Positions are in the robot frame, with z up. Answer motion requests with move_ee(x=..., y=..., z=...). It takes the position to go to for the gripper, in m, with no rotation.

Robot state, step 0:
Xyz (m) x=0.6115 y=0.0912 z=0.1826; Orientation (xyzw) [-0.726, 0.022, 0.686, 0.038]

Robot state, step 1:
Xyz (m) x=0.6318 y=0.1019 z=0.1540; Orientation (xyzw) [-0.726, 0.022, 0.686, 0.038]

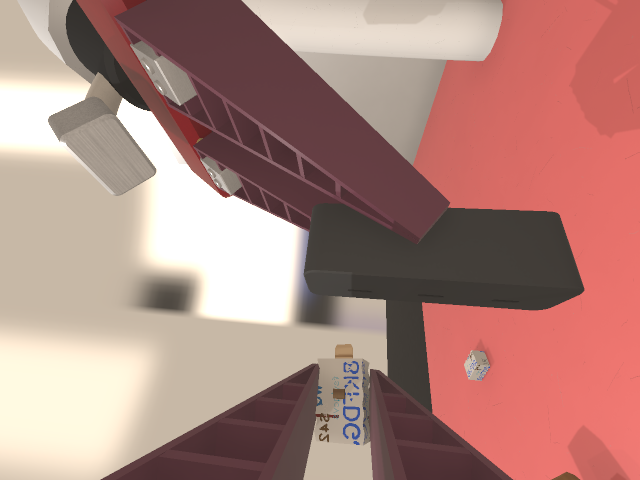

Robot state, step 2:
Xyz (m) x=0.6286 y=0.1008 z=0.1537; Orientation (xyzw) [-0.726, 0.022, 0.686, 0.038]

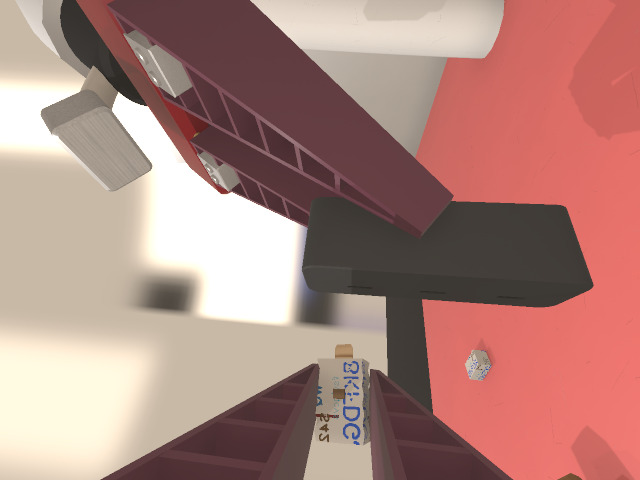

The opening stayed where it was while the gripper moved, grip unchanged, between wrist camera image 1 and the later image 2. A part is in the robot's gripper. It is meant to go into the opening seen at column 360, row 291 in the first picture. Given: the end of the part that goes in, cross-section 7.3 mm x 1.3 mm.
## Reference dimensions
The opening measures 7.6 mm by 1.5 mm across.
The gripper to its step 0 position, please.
move_ee(x=0.6115, y=0.0912, z=0.1826)
